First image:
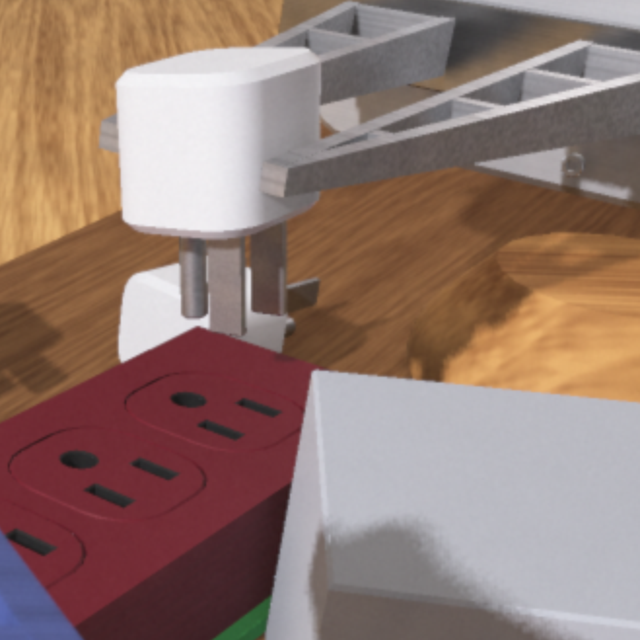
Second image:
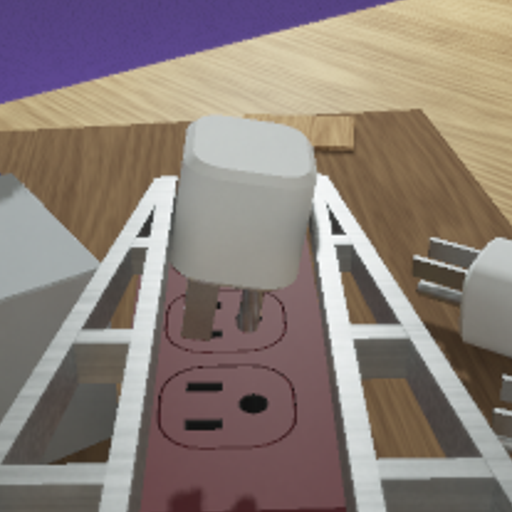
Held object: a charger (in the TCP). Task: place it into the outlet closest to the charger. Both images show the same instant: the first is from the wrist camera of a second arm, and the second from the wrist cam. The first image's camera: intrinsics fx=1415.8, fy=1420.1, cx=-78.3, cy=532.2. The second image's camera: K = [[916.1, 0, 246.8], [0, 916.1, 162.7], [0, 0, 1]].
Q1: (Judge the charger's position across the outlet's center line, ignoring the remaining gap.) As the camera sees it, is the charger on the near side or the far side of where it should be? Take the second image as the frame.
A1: the far side

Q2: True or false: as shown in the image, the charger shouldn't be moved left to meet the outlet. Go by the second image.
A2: True

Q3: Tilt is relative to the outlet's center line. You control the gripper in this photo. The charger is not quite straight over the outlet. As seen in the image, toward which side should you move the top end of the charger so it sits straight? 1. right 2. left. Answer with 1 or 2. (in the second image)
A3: 2

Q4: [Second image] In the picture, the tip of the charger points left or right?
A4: left
